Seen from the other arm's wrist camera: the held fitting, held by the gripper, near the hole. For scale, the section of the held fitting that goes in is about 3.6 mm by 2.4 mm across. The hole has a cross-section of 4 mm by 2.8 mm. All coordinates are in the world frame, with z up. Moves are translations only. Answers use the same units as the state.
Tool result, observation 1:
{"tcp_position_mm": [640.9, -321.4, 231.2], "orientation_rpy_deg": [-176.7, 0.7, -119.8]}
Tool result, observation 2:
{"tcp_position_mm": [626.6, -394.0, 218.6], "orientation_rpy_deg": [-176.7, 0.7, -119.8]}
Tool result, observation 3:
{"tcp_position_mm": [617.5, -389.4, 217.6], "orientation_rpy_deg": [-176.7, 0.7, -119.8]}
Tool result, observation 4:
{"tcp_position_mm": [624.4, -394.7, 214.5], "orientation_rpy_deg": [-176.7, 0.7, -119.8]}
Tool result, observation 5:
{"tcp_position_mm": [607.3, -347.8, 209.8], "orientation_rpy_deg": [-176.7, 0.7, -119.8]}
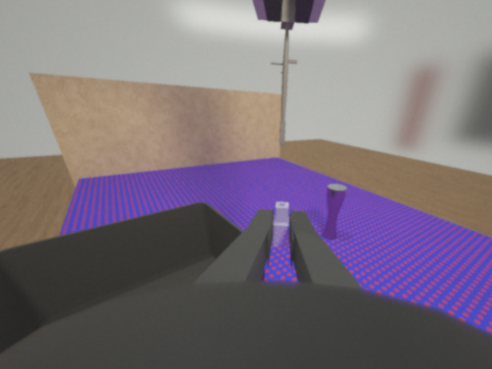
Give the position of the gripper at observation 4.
[624.4, -394.7, 214.5]
